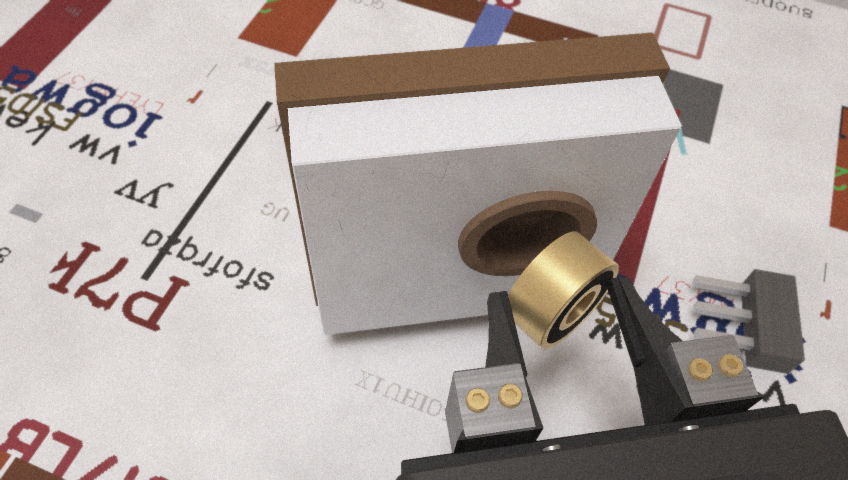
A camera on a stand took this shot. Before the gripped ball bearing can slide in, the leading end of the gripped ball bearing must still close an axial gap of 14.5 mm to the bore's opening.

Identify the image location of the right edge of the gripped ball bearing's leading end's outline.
[580, 236]
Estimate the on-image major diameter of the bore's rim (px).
107
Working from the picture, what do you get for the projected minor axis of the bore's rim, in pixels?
53
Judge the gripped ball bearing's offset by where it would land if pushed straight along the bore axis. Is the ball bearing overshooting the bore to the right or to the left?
right
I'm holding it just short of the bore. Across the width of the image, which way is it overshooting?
To the right.
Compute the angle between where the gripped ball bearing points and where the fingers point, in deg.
33
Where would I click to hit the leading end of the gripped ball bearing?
[542, 275]
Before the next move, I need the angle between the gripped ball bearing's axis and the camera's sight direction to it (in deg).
73
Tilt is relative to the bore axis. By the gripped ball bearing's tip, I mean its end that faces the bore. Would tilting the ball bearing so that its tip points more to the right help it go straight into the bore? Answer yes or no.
yes
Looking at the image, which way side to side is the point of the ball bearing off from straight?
Left
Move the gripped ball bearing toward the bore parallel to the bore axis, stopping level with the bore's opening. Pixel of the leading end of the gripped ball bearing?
[531, 234]
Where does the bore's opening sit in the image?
[528, 241]
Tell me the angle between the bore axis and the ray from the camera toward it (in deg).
60
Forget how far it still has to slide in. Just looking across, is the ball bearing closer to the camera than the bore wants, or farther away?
closer
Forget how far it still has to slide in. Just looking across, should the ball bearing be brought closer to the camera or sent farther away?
farther away
